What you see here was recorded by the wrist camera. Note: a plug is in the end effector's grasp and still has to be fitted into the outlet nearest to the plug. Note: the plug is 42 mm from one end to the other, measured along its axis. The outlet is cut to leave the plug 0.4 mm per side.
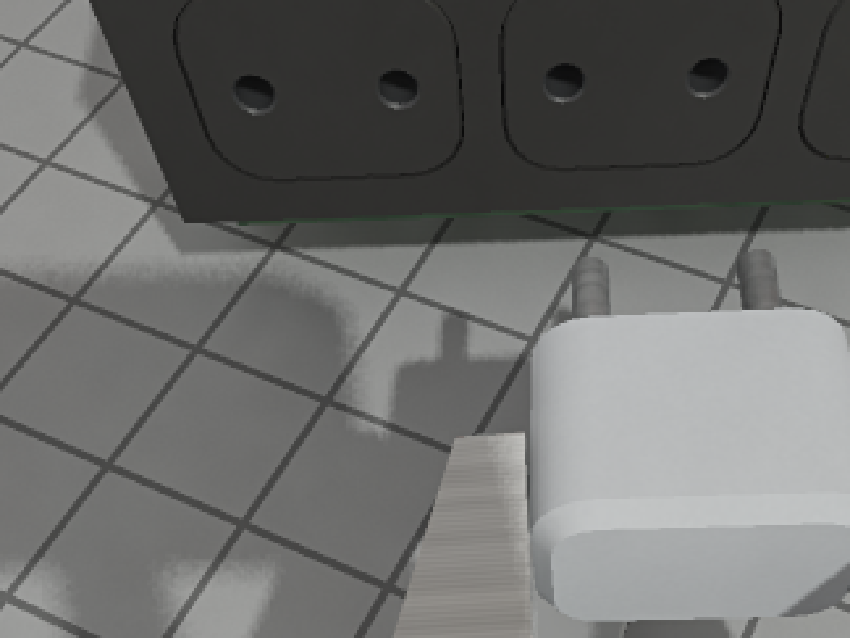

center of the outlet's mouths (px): (636, 80)
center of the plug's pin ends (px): (671, 264)
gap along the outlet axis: 33.6 mm
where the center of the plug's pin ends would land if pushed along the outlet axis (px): (645, 69)
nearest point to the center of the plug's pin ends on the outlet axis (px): (660, 275)
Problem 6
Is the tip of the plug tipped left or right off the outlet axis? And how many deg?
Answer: 1° right
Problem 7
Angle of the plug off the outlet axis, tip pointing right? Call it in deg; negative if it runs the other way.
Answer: 1
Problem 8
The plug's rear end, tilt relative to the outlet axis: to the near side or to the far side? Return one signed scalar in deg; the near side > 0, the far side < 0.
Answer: 5
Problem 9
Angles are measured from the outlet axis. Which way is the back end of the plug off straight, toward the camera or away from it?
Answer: Toward the camera, by 5°.
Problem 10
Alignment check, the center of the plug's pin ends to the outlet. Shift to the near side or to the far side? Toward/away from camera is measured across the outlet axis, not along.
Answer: far side
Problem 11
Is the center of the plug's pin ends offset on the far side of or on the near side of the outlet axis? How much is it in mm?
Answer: 1.3 mm to the near side
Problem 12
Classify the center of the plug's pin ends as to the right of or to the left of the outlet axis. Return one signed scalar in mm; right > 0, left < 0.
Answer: 1.4
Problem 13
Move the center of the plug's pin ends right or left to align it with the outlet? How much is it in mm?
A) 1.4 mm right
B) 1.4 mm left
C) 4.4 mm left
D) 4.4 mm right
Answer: B
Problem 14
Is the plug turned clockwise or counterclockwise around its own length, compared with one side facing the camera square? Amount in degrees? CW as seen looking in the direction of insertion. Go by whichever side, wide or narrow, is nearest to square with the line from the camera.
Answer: 8° clockwise
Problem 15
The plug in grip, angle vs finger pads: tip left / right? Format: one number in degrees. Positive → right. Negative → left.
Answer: 2
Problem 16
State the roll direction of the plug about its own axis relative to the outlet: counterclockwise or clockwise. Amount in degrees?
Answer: 3° counterclockwise
